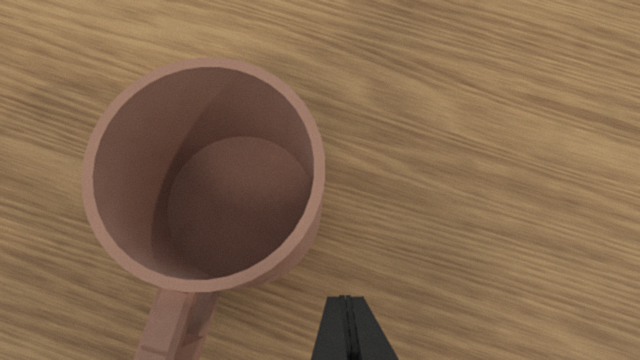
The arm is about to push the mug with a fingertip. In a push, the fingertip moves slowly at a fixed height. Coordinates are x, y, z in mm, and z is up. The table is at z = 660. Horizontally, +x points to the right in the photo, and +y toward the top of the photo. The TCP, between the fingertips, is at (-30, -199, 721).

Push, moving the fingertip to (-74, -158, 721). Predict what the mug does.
It slides, and turns counterclockwise by about 5° (seen from above).

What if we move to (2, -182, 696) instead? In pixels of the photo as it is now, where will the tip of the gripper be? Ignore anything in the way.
(421, 258)

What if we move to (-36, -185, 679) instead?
(323, 269)

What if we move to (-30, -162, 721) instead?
(343, 195)

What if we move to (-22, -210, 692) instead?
(360, 334)

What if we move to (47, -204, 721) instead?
(582, 324)

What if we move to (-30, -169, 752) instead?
(351, 199)

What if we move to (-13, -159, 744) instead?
(407, 171)
